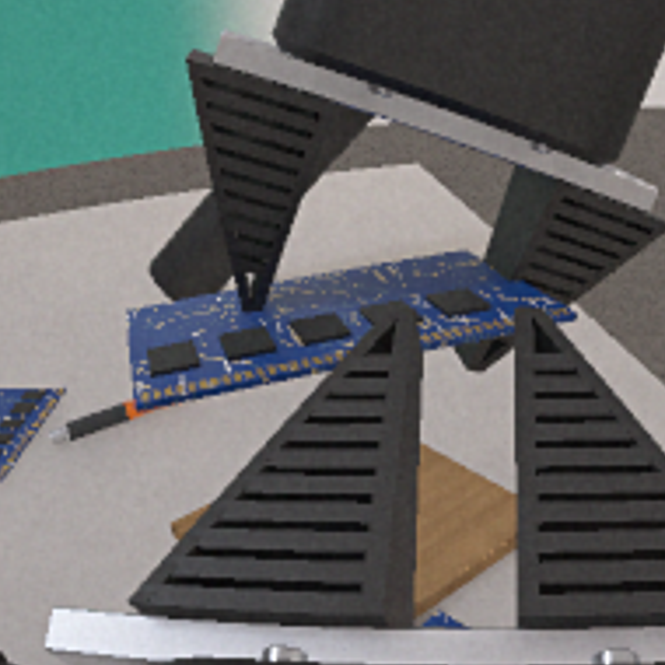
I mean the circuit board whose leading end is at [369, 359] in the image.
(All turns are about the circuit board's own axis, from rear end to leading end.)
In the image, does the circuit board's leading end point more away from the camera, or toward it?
toward
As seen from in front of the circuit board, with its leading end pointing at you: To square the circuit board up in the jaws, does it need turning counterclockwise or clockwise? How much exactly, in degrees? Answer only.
clockwise, 24°
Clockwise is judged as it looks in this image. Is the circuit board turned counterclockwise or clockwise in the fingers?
counterclockwise
